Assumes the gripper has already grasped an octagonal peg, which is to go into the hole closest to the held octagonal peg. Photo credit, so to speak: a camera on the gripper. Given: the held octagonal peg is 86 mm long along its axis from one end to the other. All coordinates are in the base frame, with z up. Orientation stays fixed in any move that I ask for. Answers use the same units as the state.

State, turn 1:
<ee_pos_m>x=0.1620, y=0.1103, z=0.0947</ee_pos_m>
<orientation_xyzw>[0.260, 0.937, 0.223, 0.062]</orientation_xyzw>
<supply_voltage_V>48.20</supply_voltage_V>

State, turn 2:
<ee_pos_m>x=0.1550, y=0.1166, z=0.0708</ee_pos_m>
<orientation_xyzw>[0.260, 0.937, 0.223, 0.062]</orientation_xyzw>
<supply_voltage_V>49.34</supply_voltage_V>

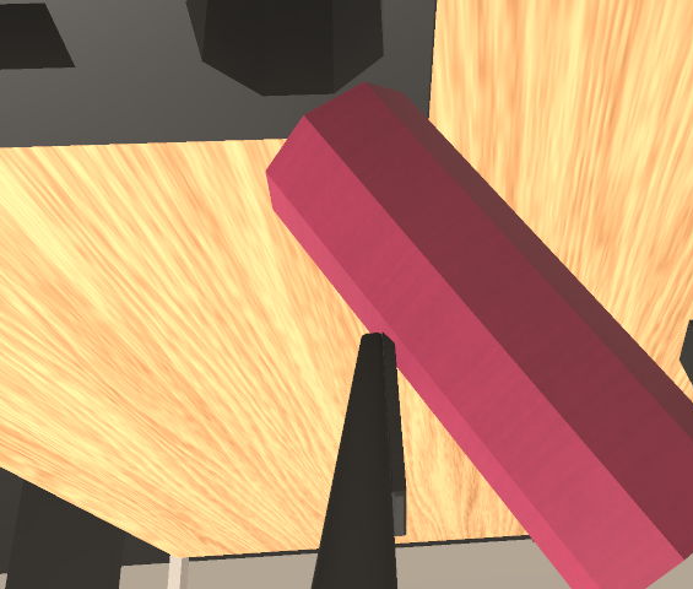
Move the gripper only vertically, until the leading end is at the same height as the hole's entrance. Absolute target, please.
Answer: x=0.1550, y=0.1166, z=0.0547
